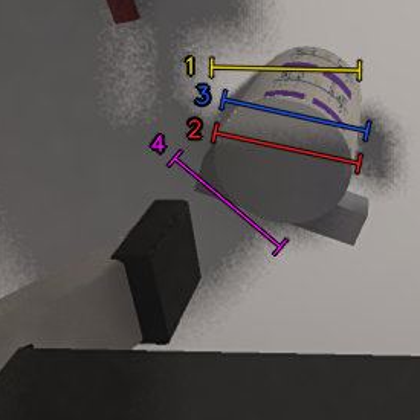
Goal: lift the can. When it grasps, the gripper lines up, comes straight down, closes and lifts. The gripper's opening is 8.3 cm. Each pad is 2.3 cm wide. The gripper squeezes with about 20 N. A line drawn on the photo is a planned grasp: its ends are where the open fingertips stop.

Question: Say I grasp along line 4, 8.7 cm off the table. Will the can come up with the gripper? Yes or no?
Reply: No
